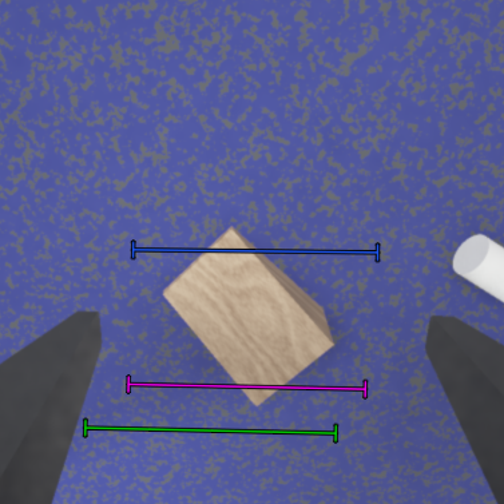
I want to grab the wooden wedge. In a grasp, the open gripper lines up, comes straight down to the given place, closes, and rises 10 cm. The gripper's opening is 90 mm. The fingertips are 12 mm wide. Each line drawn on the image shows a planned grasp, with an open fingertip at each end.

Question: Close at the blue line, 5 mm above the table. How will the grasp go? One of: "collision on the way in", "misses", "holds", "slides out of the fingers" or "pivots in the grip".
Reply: slides out of the fingers
